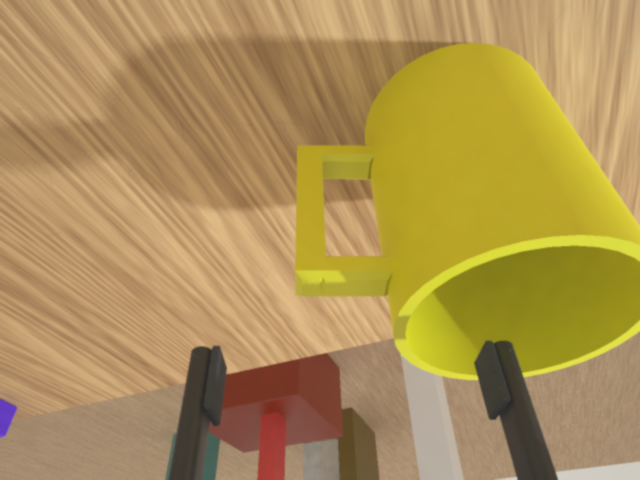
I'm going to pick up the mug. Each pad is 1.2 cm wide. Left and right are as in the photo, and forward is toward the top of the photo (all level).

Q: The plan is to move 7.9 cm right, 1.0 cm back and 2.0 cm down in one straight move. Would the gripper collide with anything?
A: Yes

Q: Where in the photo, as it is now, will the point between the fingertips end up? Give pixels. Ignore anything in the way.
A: (597, 306)

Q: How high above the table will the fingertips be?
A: 8.1 cm

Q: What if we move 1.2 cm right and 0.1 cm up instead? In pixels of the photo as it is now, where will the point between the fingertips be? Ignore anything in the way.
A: (397, 355)

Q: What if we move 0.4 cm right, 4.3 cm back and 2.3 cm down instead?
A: (351, 352)

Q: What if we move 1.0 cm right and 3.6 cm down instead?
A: (375, 251)

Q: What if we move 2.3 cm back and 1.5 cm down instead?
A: (345, 346)

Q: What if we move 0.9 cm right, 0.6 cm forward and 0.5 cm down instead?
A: (387, 325)
